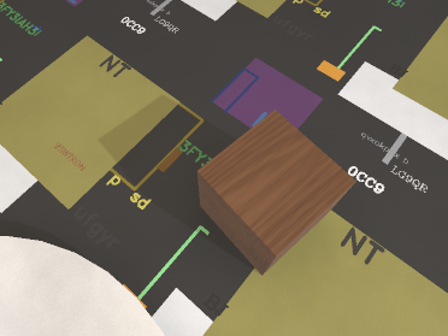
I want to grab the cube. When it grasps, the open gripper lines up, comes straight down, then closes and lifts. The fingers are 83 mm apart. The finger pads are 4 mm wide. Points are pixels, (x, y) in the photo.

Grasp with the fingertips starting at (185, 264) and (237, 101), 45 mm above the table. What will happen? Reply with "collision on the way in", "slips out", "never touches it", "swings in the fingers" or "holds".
slips out
